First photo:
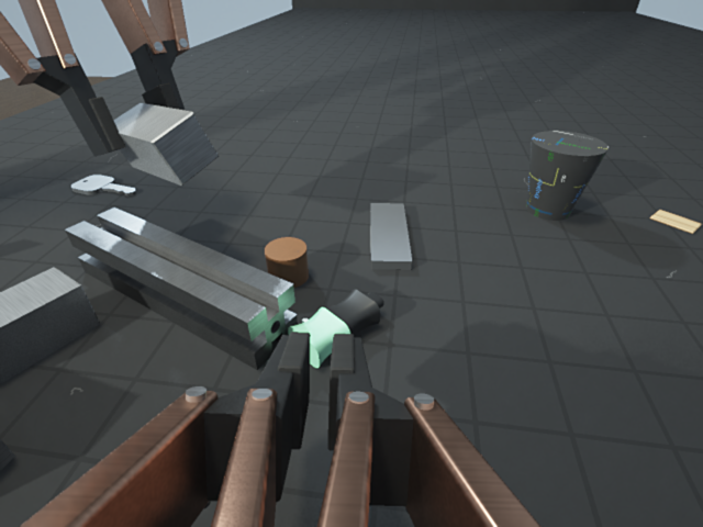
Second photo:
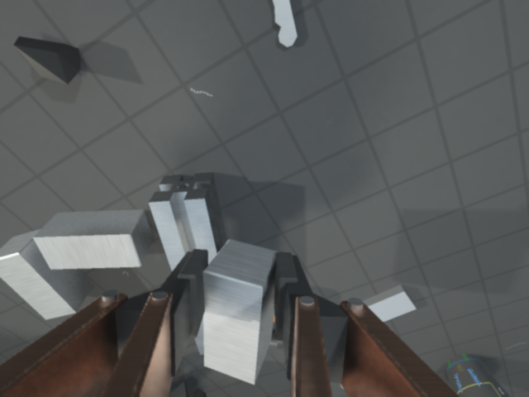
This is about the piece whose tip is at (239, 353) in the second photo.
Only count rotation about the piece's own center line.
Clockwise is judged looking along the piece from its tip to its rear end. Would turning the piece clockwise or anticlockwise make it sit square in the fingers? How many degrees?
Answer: Clockwise, 18 degrees
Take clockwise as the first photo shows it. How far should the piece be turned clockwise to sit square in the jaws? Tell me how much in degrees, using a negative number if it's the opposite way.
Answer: +18
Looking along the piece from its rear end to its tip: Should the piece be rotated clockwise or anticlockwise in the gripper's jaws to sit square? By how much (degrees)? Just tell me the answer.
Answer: Anticlockwise, 18 degrees
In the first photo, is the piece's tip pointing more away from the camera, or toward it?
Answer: Toward
